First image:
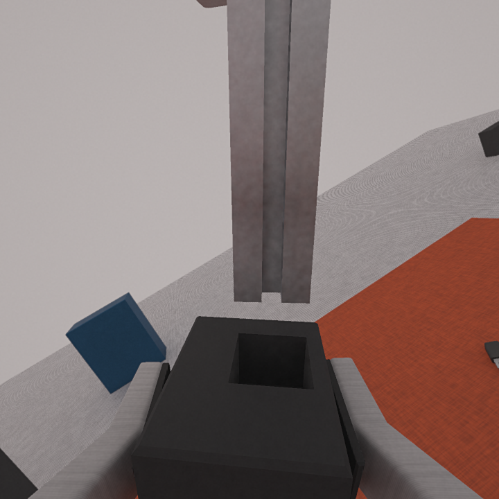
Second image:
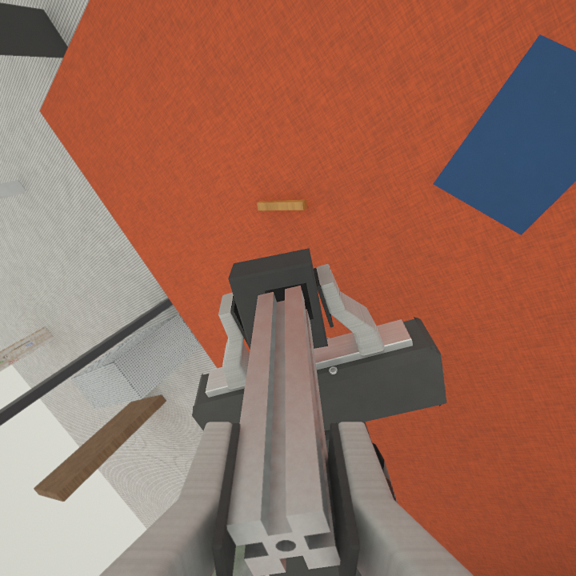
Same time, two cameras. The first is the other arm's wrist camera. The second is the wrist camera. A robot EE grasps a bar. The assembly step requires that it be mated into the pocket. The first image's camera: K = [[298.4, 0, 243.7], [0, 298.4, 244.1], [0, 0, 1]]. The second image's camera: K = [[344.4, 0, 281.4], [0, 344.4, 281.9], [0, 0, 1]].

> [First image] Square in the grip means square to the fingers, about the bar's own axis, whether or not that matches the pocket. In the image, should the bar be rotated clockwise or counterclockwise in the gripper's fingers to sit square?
clockwise
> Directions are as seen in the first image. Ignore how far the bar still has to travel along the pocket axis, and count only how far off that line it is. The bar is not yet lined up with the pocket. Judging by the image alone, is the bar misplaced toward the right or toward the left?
Toward the left
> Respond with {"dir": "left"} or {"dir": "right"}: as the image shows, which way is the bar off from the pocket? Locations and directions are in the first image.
{"dir": "left"}
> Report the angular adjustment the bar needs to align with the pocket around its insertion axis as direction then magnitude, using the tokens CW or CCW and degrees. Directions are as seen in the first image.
CW 3
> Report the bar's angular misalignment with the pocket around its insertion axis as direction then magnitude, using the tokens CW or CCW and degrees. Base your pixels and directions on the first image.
CCW 3
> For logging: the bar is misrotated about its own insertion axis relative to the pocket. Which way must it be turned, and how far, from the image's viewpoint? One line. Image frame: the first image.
clockwise 3 degrees
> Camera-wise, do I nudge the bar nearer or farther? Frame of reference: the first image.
nearer
